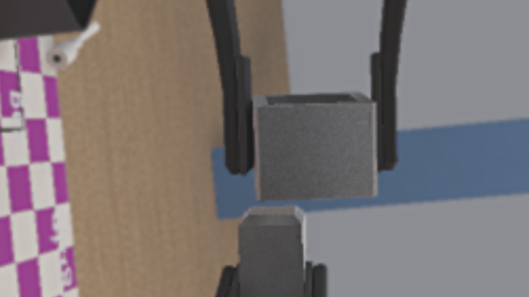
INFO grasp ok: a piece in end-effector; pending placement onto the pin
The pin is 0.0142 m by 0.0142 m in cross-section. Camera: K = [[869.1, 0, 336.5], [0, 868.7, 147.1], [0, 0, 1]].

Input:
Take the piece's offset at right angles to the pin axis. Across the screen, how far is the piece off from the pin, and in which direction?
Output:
9.2 mm to the right
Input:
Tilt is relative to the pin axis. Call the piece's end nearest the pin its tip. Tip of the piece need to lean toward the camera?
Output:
Yes
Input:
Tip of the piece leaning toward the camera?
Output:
No
